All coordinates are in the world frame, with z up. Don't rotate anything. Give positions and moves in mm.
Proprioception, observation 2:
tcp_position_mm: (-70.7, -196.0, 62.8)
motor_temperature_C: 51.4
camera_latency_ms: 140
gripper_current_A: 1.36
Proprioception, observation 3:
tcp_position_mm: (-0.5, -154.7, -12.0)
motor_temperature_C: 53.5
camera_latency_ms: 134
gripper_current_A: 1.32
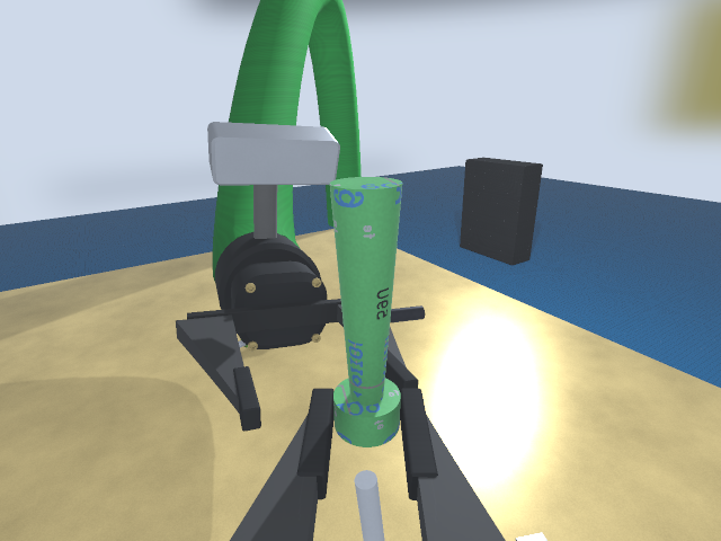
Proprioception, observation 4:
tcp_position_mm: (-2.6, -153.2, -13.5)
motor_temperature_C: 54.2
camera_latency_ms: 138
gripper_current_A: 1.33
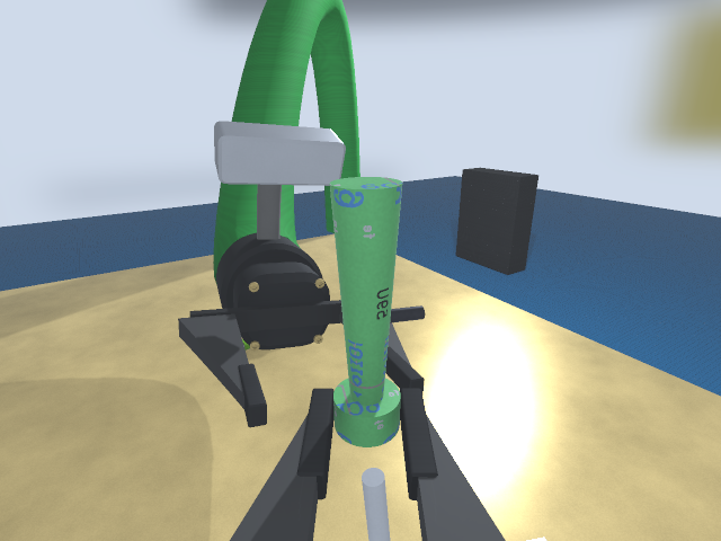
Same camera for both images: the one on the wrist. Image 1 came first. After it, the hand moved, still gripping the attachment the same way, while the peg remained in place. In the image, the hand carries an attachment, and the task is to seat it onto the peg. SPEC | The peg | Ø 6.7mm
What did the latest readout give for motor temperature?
54.2 C

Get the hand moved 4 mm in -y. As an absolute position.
(-2.6, -157.2, -13.5)

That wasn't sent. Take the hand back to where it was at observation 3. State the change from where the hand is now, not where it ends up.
(2.1, -1.5, 1.5)
